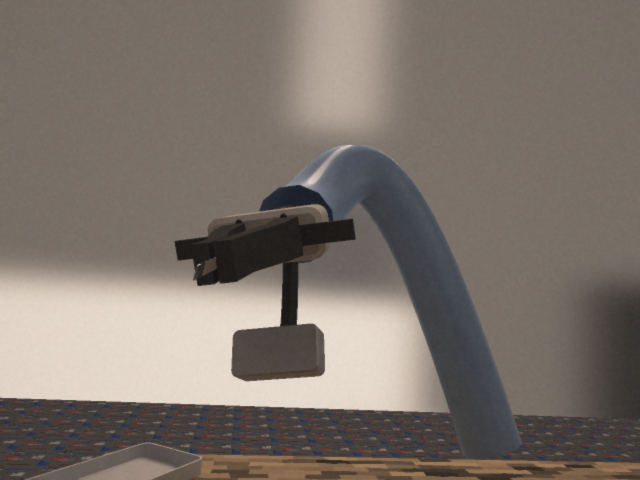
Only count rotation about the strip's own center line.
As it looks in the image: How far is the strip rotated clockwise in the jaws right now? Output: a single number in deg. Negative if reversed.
25
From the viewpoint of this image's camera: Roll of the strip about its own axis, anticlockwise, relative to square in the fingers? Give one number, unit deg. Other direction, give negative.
-25
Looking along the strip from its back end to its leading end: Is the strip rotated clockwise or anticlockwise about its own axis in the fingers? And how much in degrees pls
25 degrees anticlockwise
